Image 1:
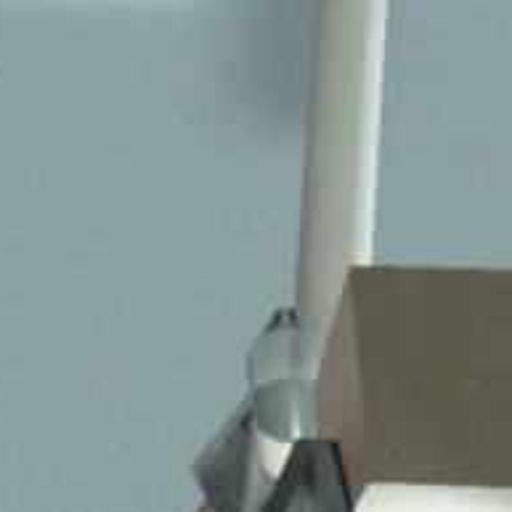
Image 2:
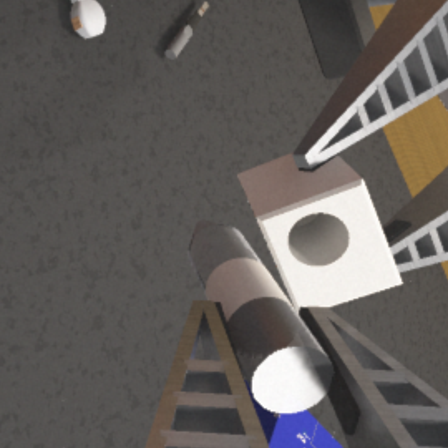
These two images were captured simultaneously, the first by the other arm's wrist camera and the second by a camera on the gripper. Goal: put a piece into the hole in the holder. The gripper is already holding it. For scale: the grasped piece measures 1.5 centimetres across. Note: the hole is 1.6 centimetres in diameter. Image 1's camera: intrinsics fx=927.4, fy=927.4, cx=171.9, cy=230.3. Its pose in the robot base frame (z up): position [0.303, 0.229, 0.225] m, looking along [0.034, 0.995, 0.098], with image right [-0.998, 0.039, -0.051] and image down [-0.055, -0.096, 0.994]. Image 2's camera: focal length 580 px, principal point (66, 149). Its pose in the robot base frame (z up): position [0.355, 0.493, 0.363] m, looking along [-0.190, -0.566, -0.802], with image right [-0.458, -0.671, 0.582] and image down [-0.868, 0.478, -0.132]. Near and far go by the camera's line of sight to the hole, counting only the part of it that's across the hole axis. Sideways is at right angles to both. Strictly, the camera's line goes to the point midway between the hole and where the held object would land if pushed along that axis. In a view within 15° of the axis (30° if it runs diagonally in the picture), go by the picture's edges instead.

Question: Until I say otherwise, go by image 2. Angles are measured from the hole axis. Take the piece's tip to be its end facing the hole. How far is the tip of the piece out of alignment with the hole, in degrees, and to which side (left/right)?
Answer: 8 degrees, left

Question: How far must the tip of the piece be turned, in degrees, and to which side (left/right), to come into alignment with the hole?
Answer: 8 degrees, right

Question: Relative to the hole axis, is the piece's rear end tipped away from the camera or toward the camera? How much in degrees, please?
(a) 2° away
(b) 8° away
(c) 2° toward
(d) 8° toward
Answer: b

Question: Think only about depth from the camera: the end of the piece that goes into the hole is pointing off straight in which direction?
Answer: Toward the camera

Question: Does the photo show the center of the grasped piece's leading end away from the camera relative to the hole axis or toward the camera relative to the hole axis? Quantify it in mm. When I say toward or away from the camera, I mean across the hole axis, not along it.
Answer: toward, 15.9 mm

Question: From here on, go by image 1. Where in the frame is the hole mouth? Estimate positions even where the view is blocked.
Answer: (393, 469)

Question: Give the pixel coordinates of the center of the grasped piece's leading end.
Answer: (284, 315)

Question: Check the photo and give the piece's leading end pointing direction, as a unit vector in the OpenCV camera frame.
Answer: [-0.13, -0.68, -0.72]

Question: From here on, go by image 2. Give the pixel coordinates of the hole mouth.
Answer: (318, 240)

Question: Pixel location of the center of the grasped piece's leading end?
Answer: (202, 225)

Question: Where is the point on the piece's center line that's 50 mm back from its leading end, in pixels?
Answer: (271, 344)

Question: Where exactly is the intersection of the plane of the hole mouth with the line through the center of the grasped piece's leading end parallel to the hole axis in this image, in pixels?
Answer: (202, 225)

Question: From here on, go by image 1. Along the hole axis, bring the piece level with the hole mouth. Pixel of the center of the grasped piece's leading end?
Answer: (284, 314)

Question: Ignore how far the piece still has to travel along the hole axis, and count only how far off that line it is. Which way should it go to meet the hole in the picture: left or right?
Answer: Right
